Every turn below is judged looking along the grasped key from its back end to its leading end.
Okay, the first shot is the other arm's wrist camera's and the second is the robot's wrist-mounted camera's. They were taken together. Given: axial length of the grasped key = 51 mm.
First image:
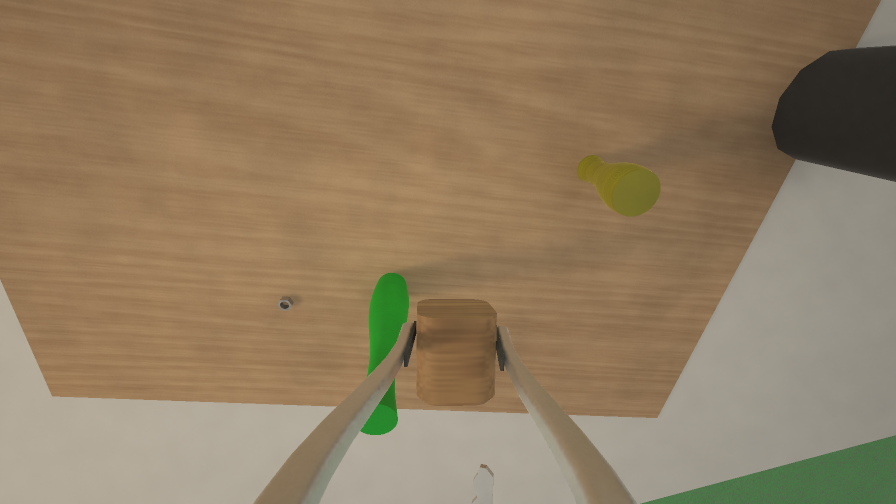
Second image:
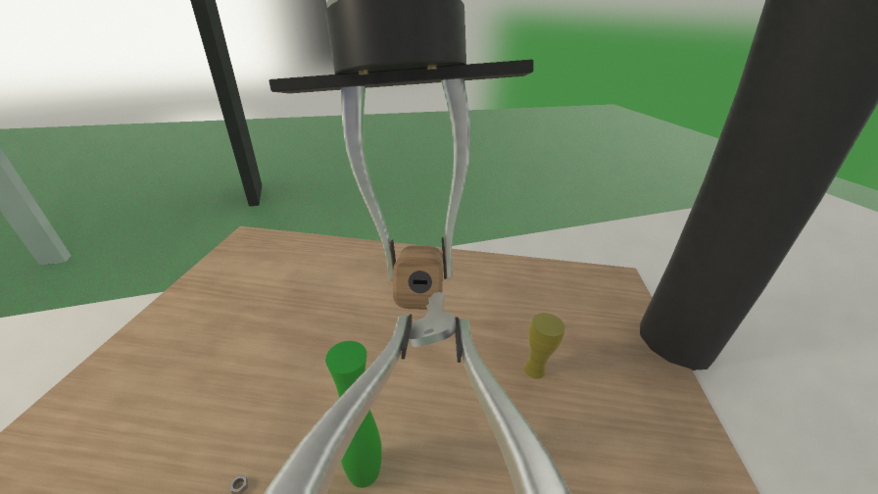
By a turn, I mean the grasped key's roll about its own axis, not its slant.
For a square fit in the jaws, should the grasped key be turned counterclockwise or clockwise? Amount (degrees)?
20° clockwise
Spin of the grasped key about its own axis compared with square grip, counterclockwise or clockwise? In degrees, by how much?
20° counterclockwise
